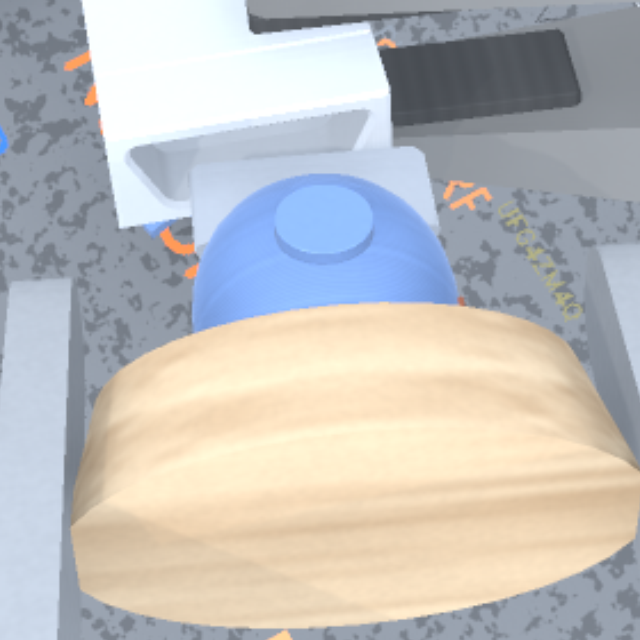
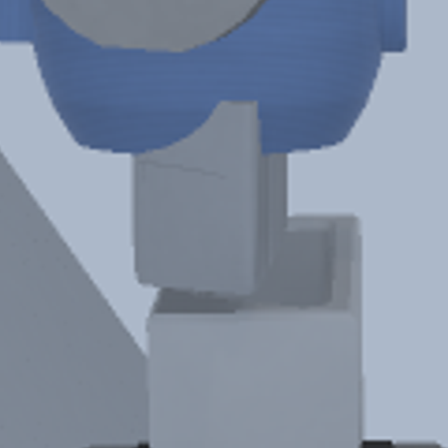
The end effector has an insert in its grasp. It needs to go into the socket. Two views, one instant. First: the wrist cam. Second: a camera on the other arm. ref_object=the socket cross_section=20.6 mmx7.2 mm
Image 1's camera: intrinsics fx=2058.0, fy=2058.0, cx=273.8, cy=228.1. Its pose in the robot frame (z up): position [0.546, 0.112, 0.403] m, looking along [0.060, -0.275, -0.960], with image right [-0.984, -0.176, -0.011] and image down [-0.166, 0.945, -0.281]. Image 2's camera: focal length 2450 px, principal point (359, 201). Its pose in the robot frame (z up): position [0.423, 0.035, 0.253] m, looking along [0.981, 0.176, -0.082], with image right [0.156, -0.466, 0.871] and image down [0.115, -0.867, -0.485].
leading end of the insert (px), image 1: (306, 182)
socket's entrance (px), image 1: (253, 162)
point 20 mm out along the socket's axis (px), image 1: (293, 332)
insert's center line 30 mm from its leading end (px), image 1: (346, 450)
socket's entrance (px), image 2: (262, 260)
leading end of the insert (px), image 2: (212, 263)
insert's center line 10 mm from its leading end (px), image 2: (210, 83)
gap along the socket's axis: 0.8 mm
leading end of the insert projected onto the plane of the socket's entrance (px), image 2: (212, 278)
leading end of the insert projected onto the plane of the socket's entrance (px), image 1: (304, 176)
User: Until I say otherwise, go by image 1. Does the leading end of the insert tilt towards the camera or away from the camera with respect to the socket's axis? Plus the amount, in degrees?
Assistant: away, 1.1 deg
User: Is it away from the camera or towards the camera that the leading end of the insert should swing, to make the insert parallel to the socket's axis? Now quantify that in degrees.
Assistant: towards, 1.1 deg
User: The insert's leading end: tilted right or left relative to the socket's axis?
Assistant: right
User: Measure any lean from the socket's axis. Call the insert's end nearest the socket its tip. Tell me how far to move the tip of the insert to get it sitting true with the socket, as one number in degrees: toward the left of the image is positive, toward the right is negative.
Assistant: 4.1°
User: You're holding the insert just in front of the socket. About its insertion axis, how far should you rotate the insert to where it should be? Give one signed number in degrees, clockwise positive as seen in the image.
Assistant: -2.3°
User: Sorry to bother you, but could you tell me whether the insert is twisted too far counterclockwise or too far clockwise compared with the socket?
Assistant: Clockwise
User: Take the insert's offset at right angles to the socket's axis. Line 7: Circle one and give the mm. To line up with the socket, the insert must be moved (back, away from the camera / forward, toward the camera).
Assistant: Forward, toward the camera, 3.0 mm
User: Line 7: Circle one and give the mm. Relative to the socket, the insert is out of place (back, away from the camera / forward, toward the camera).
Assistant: Back, away from the camera, 3.0 mm
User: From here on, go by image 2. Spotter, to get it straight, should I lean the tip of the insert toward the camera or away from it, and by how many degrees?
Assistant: Away from the camera, 4.2°
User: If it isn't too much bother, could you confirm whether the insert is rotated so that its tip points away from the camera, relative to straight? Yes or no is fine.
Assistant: No
